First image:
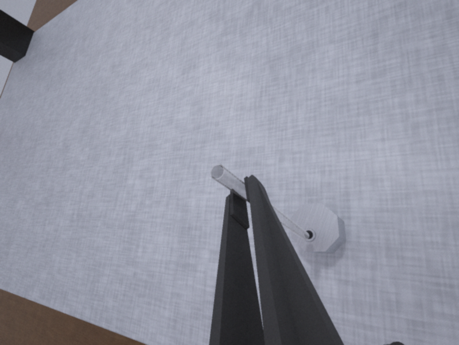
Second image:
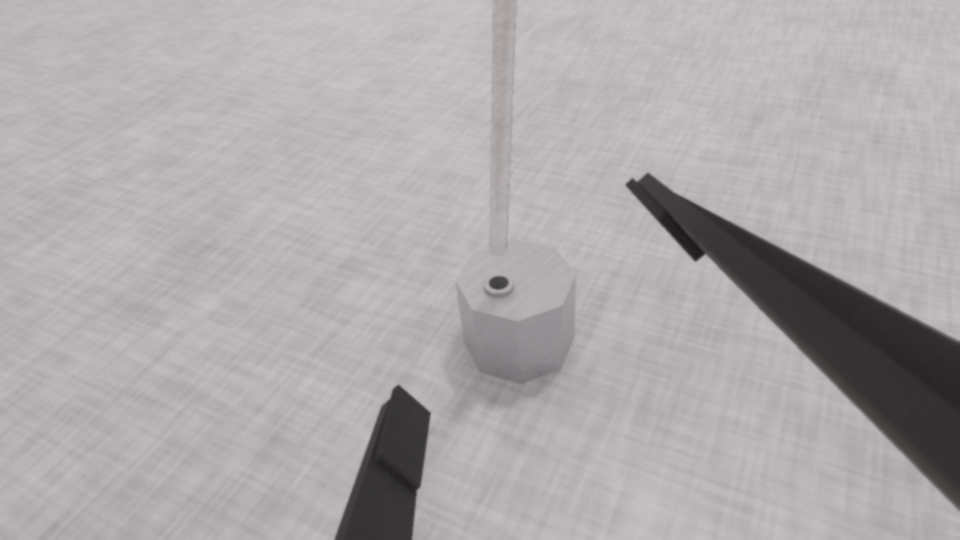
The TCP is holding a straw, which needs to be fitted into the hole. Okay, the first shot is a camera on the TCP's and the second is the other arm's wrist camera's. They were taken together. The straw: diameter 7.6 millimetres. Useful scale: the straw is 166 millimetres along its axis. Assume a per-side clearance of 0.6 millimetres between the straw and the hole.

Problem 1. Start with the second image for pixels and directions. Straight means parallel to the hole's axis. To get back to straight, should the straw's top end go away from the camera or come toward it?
Toward
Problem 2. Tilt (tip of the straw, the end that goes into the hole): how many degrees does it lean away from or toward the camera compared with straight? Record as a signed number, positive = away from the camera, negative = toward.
-3°
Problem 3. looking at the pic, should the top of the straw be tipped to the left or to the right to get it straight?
left
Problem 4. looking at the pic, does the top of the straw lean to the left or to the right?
right
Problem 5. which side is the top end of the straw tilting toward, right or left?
right
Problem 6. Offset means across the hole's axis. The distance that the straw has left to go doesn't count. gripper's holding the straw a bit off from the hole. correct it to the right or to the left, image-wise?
to the left
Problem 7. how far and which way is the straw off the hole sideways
0.8 mm right
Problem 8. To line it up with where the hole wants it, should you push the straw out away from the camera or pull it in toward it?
Push out
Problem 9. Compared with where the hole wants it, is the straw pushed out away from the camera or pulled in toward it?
Pulled in
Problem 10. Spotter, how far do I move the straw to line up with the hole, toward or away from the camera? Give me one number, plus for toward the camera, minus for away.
-3.9 mm
